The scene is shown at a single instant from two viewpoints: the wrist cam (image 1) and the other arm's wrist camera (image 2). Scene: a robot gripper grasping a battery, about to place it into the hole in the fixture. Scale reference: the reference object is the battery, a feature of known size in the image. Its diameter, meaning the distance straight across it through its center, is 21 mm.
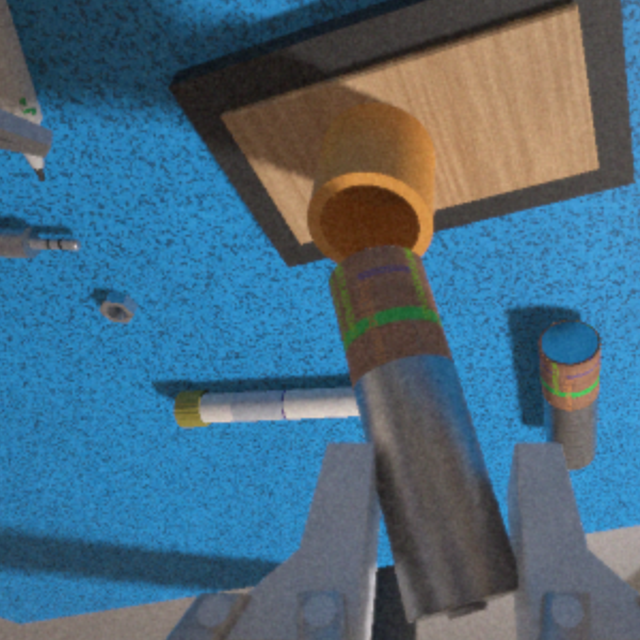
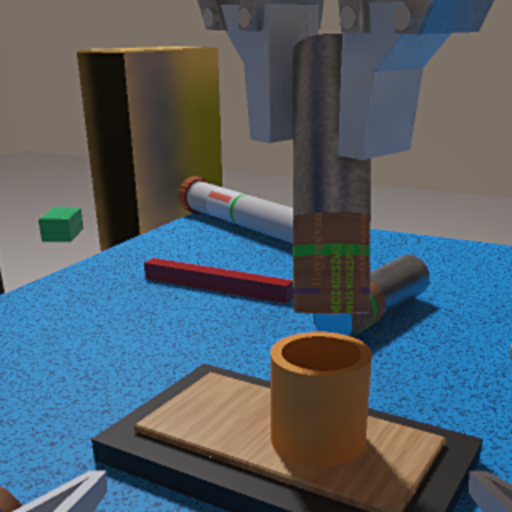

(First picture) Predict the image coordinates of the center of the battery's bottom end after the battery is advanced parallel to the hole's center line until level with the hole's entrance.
(379, 245)

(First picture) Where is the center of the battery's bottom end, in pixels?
(376, 274)

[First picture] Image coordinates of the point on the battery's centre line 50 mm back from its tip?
(436, 494)

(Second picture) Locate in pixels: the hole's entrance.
(321, 352)

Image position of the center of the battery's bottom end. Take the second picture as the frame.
(331, 313)

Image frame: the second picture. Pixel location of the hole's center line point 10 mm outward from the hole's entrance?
(322, 318)

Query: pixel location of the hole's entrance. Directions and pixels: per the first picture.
(370, 227)

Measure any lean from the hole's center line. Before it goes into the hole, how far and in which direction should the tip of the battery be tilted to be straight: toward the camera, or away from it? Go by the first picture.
12° away from the camera

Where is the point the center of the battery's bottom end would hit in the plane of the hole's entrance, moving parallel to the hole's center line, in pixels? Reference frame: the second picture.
(330, 345)

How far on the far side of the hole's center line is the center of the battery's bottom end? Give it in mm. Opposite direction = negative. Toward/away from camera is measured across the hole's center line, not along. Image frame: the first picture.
5

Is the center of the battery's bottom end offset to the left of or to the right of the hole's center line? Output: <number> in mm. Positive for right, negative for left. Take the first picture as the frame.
2

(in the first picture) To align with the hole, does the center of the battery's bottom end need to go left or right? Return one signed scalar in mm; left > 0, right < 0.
2

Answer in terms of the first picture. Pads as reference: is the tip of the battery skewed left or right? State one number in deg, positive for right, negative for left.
-16

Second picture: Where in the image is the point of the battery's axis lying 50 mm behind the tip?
(332, 125)

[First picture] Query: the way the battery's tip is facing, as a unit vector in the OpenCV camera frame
[-0.27, -0.88, 0.40]

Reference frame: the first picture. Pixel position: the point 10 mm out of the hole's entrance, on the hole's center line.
(366, 257)

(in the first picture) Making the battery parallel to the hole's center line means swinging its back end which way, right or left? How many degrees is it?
Left, 18°

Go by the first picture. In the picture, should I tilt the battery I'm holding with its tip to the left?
No

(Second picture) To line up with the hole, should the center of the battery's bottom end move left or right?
Left
